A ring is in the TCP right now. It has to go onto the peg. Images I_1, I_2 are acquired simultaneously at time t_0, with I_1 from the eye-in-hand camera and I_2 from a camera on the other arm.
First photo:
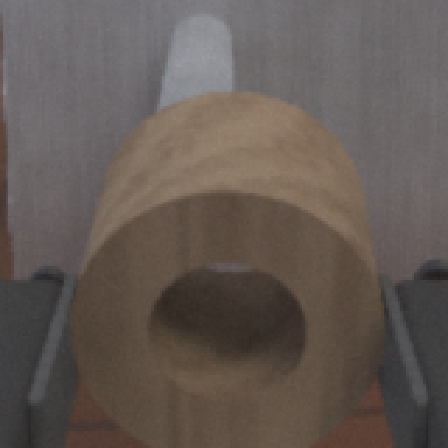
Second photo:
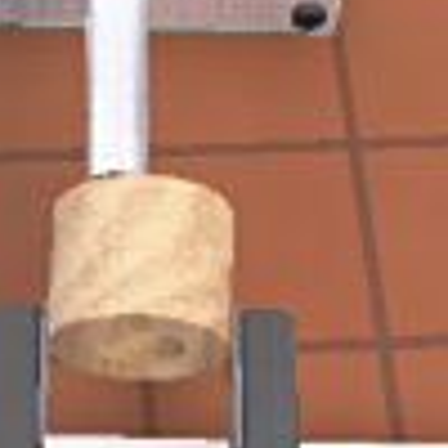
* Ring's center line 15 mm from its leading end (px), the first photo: (228, 294)
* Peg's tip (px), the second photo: (115, 187)
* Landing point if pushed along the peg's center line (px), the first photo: (232, 205)
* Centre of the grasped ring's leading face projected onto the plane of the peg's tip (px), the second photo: (143, 198)
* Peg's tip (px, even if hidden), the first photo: (189, 179)
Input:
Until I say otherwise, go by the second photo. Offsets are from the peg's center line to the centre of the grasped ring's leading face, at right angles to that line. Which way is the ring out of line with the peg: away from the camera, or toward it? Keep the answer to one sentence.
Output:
It is out of line away from the camera.
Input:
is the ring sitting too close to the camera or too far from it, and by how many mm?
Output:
too far from the camera, 2.9 mm
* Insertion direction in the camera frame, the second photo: [0.01, -0.82, 0.57]
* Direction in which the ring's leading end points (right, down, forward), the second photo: [0.03, -0.89, 0.46]
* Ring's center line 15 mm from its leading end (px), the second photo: (140, 308)
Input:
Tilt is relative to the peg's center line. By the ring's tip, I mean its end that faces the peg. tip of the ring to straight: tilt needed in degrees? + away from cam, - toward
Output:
+8°
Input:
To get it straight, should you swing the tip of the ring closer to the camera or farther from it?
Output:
farther
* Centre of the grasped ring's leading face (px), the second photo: (143, 212)
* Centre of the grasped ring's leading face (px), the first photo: (232, 213)
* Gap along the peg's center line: 2.3 mm
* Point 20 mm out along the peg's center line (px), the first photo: (182, 255)
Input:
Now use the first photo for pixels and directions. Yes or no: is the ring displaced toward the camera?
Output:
No
